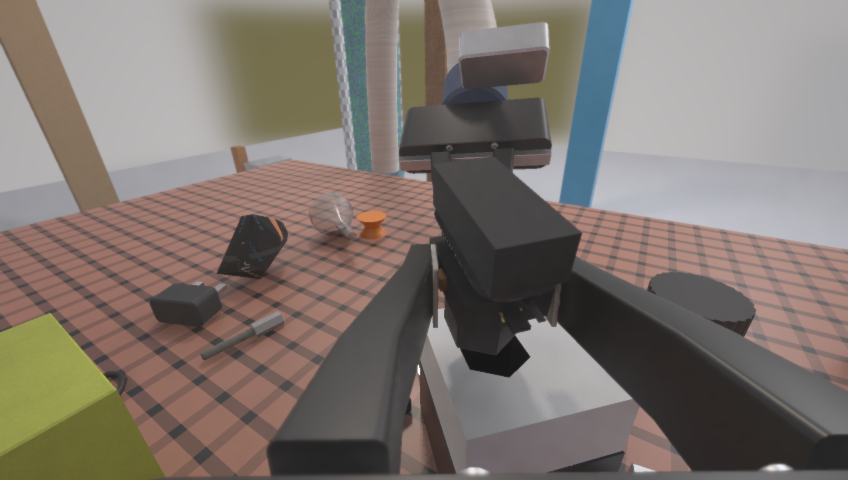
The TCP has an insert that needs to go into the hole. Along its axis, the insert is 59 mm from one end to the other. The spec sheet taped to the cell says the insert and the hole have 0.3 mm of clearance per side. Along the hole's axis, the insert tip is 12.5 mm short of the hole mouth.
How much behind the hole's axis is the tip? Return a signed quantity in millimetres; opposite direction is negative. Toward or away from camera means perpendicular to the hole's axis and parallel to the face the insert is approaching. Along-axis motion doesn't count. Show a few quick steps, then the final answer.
Tip at [480, 326], hole at [493, 349]
Gap along the axis ≈ 12.5 mm
Pushed straight in, it lands at [478, 350]
Its miss has a component of 2.8 px toward the viewer
Scale that way ≈ 1.73 px/mm
Offset = 2.8 / 1.73 = 1.6 mm
=> -1.6

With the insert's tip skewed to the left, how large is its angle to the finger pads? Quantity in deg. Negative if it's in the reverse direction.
-1

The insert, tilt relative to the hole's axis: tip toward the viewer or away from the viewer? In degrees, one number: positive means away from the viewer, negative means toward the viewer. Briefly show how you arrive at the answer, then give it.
If it were straight, the insert would be seen about 51° from end-on
It's seen about 41° from end-on
Its back end leans 51 - 41 = 10° toward the viewer, so its tip points away from the viewer
=> +10

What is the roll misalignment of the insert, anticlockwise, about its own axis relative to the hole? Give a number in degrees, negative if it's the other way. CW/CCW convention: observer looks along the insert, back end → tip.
+1

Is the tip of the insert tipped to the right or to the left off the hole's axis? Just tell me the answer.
left

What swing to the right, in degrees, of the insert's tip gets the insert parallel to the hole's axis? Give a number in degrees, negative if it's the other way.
+2
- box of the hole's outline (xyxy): [458, 327, 528, 376]
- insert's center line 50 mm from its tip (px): [491, 218]
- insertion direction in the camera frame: [0.01, 0.90, 0.44]
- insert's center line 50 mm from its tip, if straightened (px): [488, 207]
